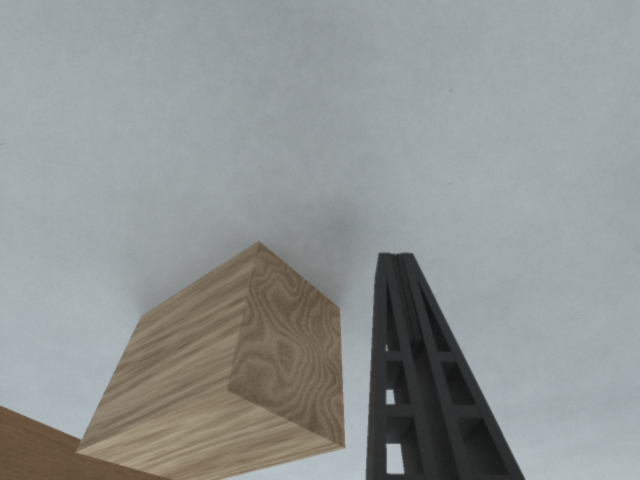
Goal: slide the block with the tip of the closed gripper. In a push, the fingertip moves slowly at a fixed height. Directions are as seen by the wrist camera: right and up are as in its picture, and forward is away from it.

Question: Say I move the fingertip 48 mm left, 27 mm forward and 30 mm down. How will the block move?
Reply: It slides, and turns counterclockwise by about 10° (seen from above).

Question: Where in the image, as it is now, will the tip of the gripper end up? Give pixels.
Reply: (236, 347)

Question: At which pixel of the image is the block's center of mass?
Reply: (225, 370)

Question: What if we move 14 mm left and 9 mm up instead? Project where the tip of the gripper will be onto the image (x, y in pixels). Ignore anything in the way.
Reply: (340, 229)

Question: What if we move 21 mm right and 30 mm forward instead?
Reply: (433, 259)

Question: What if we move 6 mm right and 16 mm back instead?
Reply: (437, 270)

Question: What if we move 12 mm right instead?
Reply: (439, 265)

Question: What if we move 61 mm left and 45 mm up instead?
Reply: (158, 92)

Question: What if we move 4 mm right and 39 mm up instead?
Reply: (407, 117)

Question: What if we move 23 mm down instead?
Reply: (394, 352)
